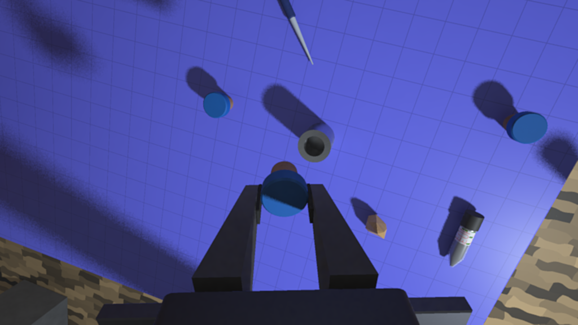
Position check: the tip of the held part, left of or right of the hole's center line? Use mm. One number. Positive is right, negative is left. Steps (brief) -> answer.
Tip at (284, 172), hole at (314, 146)
Gap along the axis ≈ 87.4 mm
Pushed straight in, it lands at (308, 141)
Its miss has a component of 6.2 px left
Scale that way ≈ 1.16 px/mm
Offset = 6.2 / 1.16 = 5.3 mm
So: -5.3
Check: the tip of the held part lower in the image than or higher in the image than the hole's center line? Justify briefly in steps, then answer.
Tip at (284, 172), hole at (314, 146)
Gap along the axis ≈ 87.4 mm
Pushed straight in, it lands at (308, 141)
Its miss has a component of 4.3 px up in the image
Scale that way ≈ 1.14 px/mm
Offset = 4.3 / 1.14 = 3.8 mm
So: higher
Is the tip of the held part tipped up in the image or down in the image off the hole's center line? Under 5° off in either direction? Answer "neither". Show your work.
Tip at (284, 172)
20 mm back along its center line: (284, 191)
If it were straight, that would be at (275, 184)
The difference has a component of 7.7 px down in the image
At about 1.78 px/mm, that's 7.7 / 1.78 = 4.3 mm
Its tail end leans asin(4.3 / 20) = 12° that way, so its tip points up in the image
So: up
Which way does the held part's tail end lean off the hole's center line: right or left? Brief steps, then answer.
Tip at (284, 172)
20 mm back along its center line: (284, 191)
If it were straight, that would be at (275, 184)
The difference has a component of 8.6 px right
At about 1.85 px/mm, that's 8.6 / 1.85 = 4.6 mm
Its tail end leans asin(4.6 / 20) = 13° that way, so its tip points left
So: right
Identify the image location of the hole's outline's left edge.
(303, 145)
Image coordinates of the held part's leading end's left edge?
(271, 173)
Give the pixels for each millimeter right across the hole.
1.2
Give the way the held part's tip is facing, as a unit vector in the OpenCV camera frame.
[-0.02, -0.48, 0.88]
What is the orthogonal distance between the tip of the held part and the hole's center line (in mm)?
6.6 mm
